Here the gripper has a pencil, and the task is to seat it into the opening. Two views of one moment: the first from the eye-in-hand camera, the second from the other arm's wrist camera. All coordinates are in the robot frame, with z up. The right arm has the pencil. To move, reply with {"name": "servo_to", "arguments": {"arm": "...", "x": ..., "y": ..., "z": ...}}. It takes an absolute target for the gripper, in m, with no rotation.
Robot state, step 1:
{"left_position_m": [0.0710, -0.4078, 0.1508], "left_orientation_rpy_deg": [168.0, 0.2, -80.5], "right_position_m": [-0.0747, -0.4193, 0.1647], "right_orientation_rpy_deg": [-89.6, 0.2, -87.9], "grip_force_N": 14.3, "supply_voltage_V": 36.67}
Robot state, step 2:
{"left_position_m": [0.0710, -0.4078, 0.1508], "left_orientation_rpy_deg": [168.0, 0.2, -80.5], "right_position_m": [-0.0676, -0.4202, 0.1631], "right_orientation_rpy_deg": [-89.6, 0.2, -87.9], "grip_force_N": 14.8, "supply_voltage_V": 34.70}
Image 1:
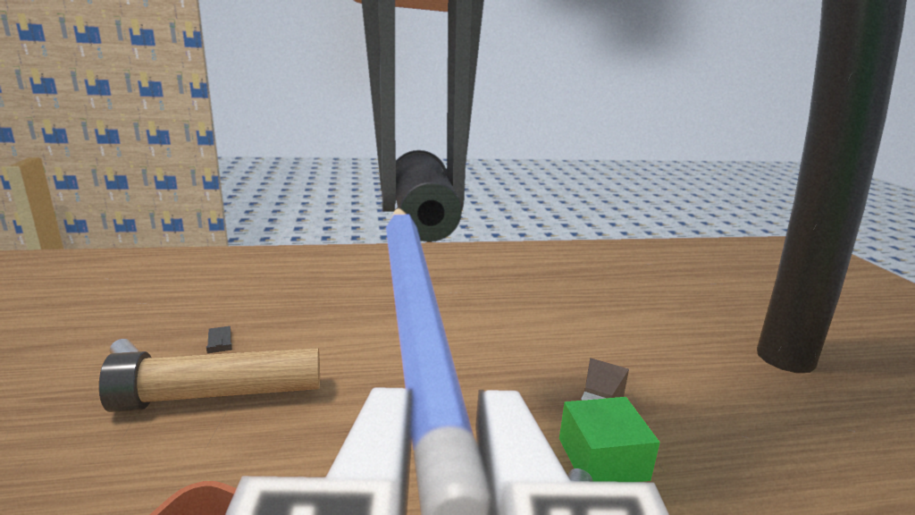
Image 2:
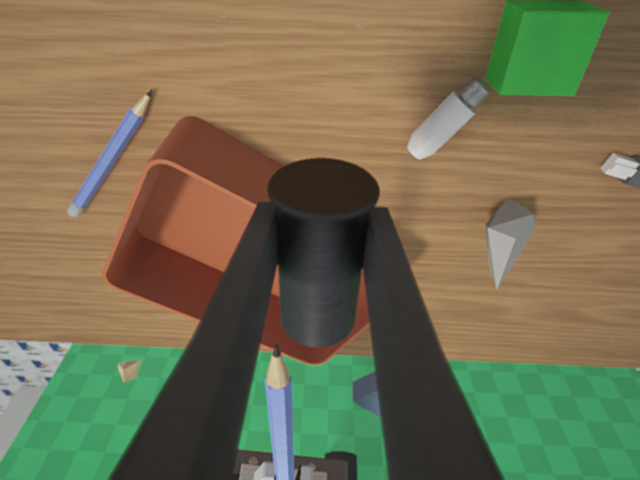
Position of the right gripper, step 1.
[-0.0747, -0.4193, 0.1647]
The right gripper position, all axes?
[-0.0676, -0.4202, 0.1631]
